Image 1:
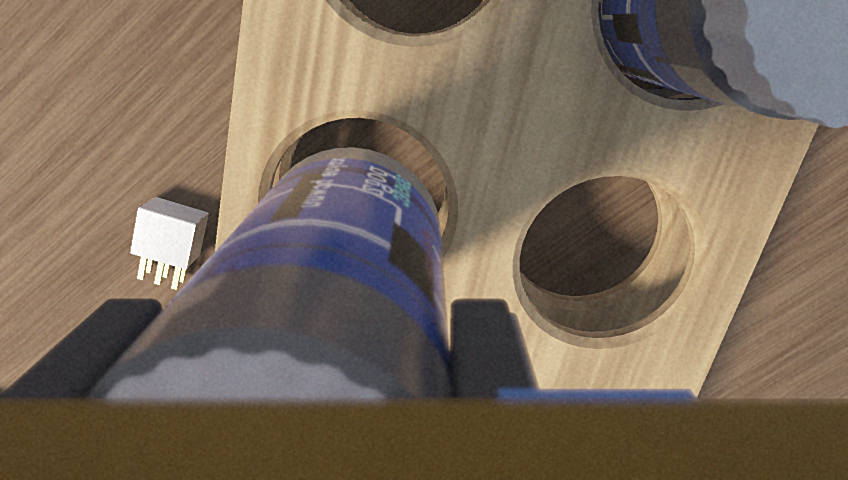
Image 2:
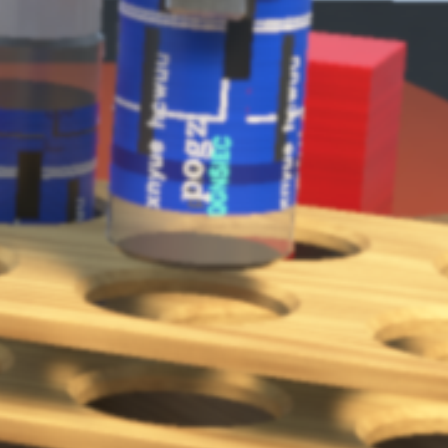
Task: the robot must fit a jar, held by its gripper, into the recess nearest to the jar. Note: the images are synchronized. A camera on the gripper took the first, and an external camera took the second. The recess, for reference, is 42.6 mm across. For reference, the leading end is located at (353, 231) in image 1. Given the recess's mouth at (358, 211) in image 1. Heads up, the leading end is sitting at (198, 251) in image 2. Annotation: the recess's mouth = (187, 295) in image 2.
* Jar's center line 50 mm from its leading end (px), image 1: (313, 351)
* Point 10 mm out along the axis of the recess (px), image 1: (353, 224)
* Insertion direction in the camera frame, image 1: [0.00, -0.34, 0.94]
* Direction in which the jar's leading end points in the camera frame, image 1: [0.00, -0.34, 0.94]
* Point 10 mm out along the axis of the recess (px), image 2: (190, 247)
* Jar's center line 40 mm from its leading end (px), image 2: (212, 57)
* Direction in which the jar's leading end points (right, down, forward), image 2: [-0.06, 0.97, 0.24]
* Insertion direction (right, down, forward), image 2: [-0.06, 0.97, 0.24]
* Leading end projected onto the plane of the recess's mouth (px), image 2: (195, 296)
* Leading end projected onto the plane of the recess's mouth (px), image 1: (358, 217)

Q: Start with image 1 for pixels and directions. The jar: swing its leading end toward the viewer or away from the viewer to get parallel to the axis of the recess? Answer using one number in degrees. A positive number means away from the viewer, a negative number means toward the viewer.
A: 0
